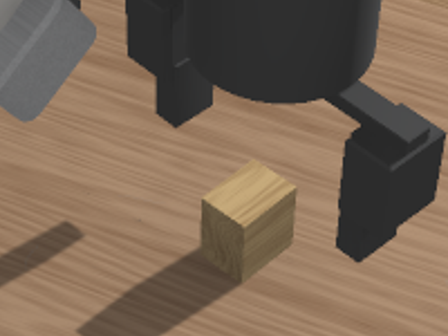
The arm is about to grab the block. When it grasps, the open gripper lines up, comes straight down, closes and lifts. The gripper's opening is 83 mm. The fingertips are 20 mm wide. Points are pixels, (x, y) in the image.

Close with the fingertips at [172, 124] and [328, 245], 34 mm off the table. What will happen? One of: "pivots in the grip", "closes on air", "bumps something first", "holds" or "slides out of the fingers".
closes on air
